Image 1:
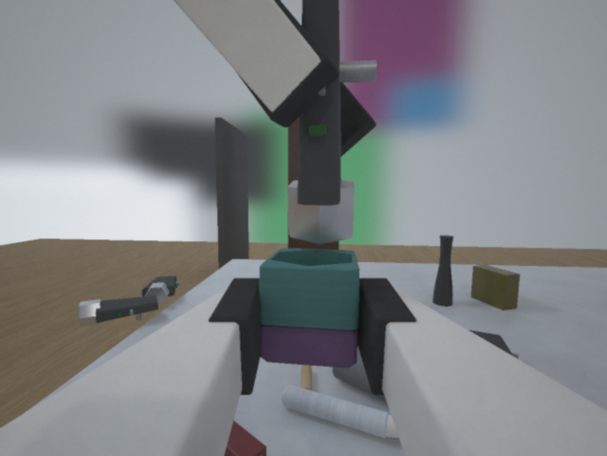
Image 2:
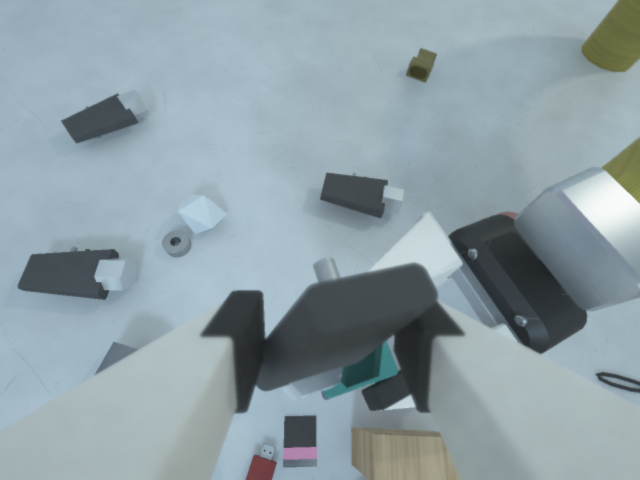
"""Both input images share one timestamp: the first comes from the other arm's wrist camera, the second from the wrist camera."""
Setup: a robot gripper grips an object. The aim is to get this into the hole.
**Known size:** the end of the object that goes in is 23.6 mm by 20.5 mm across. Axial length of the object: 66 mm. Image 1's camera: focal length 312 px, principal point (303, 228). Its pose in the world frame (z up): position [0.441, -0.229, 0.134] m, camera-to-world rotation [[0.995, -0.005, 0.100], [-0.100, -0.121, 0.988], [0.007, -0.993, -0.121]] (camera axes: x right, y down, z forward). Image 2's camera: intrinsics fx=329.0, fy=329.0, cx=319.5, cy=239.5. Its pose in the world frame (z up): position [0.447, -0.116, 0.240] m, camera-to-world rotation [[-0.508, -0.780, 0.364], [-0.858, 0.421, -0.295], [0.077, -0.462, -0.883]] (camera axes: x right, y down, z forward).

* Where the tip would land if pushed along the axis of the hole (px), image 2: (301, 365)
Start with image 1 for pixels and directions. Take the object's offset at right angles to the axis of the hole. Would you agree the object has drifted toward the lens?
No
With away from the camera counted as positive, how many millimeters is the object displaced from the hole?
19 mm
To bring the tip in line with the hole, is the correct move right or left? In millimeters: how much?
Left, 3 mm
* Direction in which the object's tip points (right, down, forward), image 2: [-0.24, 0.50, 0.83]
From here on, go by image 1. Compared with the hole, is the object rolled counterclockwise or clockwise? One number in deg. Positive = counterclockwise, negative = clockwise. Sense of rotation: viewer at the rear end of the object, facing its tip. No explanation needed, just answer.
-0.6
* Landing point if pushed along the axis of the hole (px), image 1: (321, 246)
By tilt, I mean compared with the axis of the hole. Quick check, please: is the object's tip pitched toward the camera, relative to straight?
No
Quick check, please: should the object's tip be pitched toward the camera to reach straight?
Yes
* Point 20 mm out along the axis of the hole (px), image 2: (361, 342)
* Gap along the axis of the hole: 5 mm
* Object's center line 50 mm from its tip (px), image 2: (346, 321)
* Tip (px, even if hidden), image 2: (301, 364)
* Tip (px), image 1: (321, 232)
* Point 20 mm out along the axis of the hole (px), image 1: (314, 184)
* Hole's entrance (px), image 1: (313, 256)
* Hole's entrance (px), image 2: (352, 352)
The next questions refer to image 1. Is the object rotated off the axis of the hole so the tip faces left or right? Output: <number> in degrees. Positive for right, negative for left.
0.9
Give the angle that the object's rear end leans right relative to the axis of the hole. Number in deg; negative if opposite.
-0.9
